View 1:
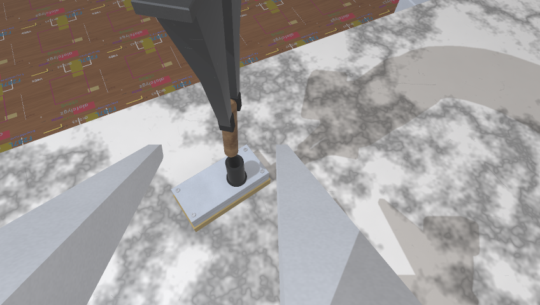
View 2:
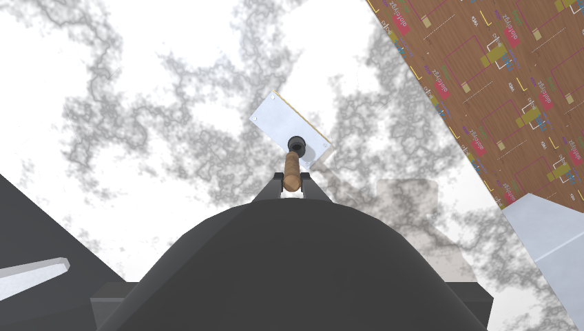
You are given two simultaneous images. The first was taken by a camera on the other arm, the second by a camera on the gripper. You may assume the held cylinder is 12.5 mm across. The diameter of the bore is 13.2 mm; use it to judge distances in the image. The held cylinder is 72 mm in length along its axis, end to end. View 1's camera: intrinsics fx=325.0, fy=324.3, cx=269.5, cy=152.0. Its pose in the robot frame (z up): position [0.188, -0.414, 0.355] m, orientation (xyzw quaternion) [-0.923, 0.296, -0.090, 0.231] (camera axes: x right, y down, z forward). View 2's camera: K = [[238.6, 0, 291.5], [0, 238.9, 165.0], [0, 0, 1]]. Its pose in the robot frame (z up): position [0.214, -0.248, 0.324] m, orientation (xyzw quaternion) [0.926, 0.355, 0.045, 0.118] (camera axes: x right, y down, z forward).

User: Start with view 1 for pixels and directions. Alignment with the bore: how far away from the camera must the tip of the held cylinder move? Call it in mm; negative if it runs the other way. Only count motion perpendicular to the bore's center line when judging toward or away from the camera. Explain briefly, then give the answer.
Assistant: Tip at [231, 151], bore at [234, 162]
Gap along the axis ≈ 31.5 mm
Pushed straight in, it lands at [233, 167]
Its miss has a component of 4.9 px toward the camera
Scale that way ≈ 0.9 px/mm
Offset = 4.9 / 0.9 = 5.4 mm
Answer: 5.4
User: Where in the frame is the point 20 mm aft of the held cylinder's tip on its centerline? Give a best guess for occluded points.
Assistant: [230, 140]
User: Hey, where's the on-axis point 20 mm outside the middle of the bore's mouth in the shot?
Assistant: [233, 152]
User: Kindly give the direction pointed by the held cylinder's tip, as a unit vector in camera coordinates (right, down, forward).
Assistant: [-0.07, 0.47, 0.88]
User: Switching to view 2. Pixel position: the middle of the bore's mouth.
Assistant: [297, 150]
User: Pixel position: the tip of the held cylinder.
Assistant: [292, 157]
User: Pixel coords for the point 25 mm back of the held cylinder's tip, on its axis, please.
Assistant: [292, 164]
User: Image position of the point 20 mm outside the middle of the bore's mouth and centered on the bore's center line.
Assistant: [297, 154]
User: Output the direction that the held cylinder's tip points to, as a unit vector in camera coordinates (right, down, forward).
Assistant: [0.00, -0.29, 0.96]
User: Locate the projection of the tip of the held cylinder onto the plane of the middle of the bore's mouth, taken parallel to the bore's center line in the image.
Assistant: [292, 151]
